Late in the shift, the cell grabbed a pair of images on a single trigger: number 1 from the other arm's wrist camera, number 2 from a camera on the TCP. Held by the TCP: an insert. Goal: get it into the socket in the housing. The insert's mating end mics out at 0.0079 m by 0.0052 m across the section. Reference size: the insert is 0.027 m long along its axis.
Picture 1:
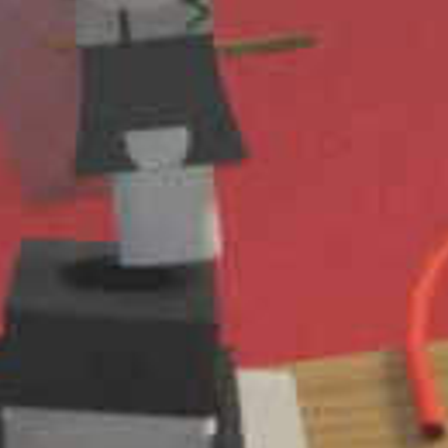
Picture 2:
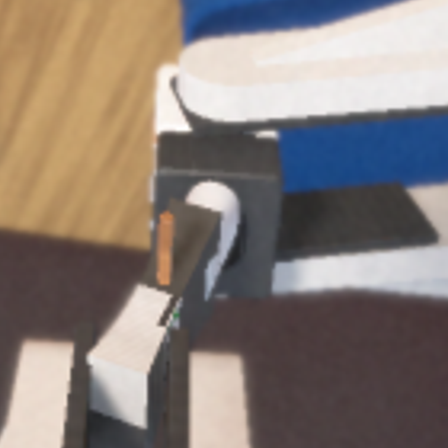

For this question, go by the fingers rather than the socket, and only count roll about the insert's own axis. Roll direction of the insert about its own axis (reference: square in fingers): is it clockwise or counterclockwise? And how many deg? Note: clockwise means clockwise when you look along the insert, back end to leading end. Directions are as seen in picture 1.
1° counterclockwise
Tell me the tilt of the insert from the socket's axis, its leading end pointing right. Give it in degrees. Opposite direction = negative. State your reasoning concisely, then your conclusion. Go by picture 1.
Leading end at [171, 260]
10 mm back along its center line: [156, 130]
If it were straight, that would be at [176, 135]
The difference has a component of 19.4 px left
At about 13.02 px/mm, that's 19.4 / 13.02 = 1.5 mm
Its back end leans asin(1.5 / 10) = 9° that way, so its leading end points right
Final answer: 9
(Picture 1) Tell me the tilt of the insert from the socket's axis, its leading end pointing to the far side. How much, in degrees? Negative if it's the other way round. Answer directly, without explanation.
-19
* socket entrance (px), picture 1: [114, 273]
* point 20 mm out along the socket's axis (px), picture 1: [122, 21]
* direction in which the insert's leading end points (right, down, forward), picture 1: [0.10, 0.98, -0.16]
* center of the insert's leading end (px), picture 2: [214, 209]
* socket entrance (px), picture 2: [214, 237]
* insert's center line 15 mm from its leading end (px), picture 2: [165, 314]
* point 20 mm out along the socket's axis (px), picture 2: [221, 372]
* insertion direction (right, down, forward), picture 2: [0.08, -0.42, 0.90]
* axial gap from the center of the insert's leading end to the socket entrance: 1.2 mm
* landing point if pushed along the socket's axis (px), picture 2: [214, 203]
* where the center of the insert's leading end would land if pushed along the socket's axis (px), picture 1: [170, 274]
